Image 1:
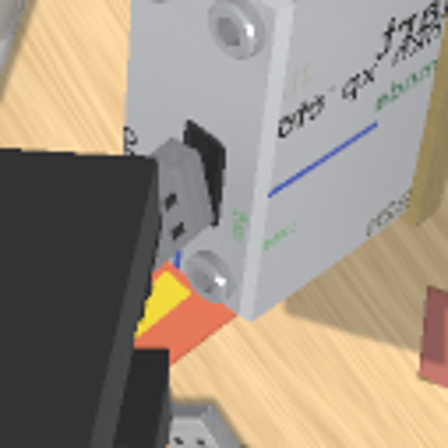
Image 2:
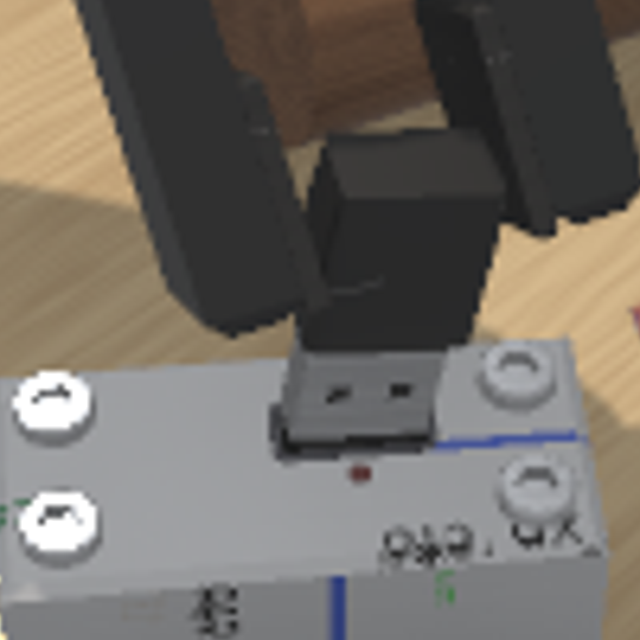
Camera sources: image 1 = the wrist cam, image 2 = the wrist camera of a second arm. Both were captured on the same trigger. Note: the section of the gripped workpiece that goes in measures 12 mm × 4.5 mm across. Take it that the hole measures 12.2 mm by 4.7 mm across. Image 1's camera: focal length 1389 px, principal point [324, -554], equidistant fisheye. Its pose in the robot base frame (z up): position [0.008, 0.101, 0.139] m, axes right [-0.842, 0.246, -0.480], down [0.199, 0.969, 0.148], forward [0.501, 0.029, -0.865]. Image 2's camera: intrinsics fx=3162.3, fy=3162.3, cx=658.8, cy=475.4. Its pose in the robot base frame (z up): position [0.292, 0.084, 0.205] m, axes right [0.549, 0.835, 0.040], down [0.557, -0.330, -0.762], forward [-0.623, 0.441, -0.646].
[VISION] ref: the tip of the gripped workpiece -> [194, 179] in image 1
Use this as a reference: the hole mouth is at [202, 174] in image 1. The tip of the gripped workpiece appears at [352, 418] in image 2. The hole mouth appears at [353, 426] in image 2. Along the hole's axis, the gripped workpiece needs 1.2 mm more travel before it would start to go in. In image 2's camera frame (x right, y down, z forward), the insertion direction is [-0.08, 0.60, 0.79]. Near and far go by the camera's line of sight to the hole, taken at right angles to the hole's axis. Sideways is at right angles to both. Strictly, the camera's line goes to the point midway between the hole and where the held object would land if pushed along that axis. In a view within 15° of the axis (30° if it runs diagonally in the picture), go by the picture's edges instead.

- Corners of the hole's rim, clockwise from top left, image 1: [191, 126], [220, 147], [213, 221], [184, 200]
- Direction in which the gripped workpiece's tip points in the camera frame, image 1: [0.62, -0.28, 0.73]
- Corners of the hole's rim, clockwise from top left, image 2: [278, 410], [421, 399], [428, 443], [283, 454]
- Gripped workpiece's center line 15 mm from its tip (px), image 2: [383, 294]
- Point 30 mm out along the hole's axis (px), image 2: [352, 187]
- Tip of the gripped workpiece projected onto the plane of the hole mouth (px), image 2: [352, 427]
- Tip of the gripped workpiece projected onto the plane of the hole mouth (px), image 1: [201, 174]
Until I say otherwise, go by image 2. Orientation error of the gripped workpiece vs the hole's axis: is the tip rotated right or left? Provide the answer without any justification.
Left
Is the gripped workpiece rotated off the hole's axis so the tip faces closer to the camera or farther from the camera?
Closer
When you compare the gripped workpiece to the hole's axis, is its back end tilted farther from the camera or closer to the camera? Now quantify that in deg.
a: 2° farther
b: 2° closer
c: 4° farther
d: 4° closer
c
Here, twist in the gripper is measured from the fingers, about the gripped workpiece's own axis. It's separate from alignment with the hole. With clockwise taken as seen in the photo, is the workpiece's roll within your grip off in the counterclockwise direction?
No
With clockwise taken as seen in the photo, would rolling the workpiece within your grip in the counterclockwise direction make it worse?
No
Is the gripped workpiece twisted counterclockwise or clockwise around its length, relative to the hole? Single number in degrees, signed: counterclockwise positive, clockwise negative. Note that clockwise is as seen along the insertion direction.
7
